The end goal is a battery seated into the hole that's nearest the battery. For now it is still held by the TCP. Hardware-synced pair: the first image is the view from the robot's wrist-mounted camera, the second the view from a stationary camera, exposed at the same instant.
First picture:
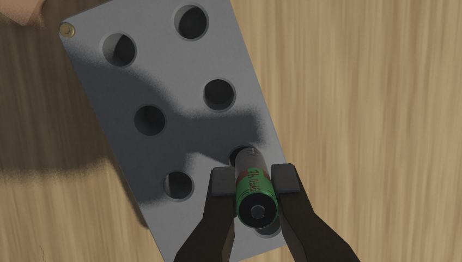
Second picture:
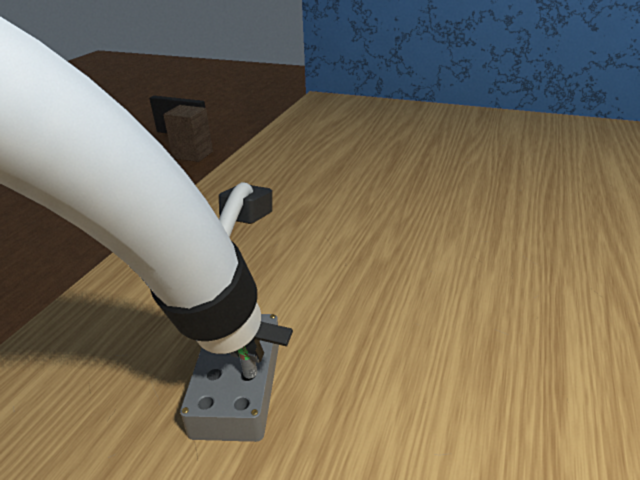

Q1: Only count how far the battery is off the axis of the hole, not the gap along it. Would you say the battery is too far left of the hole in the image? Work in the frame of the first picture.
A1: No
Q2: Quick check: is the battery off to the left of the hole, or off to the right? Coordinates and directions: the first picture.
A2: It's off to the right.
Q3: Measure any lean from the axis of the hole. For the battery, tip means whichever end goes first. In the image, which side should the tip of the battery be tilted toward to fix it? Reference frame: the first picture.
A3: Left
